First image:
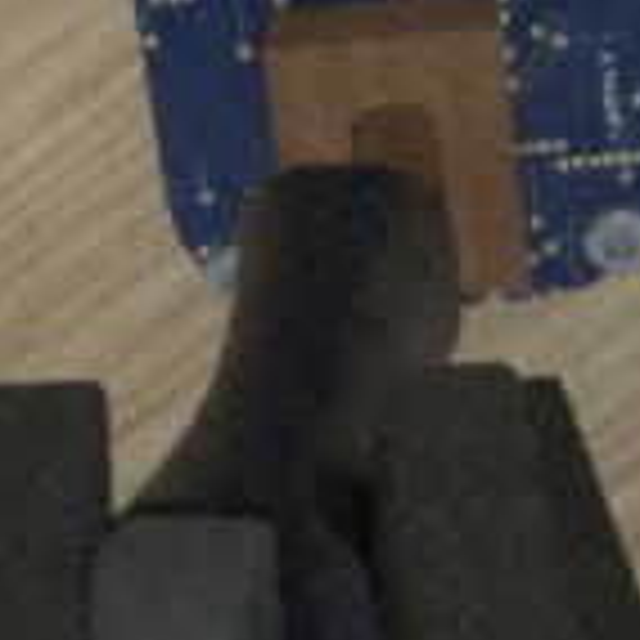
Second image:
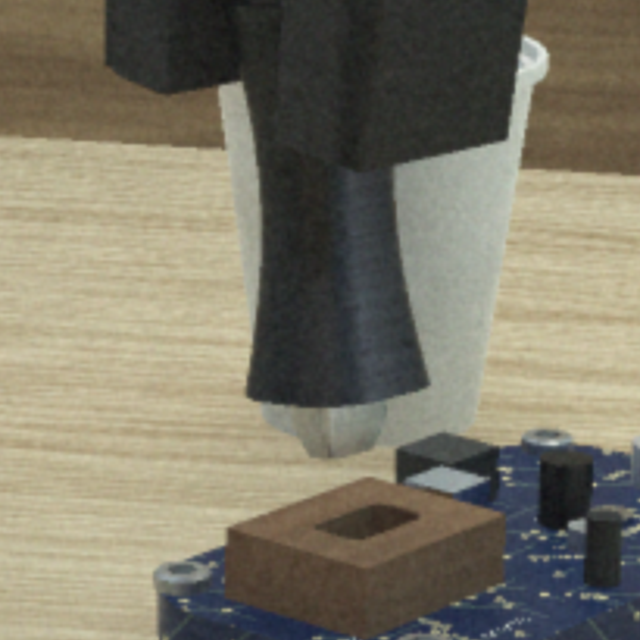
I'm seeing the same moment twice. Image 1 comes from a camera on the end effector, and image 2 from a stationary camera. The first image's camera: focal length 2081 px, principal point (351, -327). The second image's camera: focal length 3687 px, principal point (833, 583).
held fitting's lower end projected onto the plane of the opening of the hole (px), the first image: (366, 187)
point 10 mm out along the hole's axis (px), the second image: (369, 431)
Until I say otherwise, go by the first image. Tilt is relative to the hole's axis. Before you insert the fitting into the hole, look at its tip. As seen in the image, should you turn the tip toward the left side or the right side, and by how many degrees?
The left side, 7 degrees
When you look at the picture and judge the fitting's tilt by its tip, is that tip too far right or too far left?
The tip is too far right.
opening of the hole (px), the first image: (398, 171)
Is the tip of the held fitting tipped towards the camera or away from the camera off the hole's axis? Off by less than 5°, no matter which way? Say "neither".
neither
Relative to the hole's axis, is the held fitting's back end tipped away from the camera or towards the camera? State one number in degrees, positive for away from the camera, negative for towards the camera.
-1
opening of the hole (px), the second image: (367, 520)
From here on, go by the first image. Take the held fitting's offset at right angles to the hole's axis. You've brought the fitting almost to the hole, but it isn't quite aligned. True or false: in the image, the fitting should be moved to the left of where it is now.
False
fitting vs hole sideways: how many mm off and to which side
2.5 mm, left
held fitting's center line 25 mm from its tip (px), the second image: (328, 218)
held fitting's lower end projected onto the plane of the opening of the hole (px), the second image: (340, 517)
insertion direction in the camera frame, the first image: [0.04, -0.25, 0.97]
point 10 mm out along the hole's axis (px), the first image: (396, 234)
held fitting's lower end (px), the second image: (341, 453)
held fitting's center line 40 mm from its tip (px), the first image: (260, 558)
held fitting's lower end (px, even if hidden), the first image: (363, 232)
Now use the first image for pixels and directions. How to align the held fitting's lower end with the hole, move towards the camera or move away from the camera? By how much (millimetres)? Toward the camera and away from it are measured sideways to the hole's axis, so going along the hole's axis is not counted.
towards, 1.6 mm
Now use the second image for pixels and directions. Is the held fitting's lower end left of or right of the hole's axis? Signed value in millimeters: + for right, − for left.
-2.9
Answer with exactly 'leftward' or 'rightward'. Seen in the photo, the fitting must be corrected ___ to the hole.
rightward
